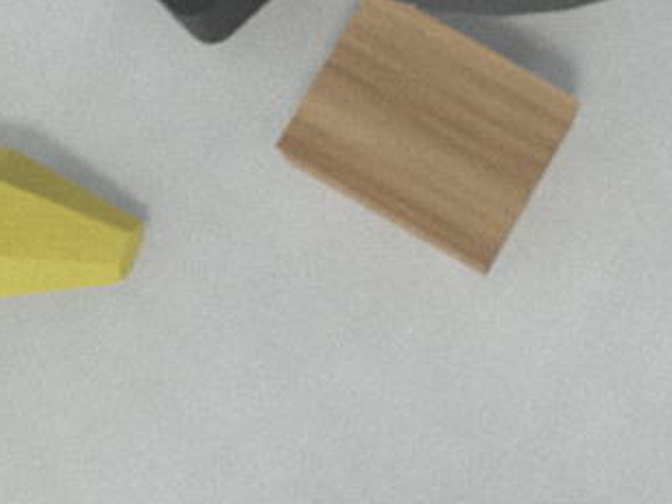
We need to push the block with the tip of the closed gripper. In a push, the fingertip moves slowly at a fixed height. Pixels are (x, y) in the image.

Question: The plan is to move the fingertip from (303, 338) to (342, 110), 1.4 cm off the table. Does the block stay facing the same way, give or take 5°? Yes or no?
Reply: No
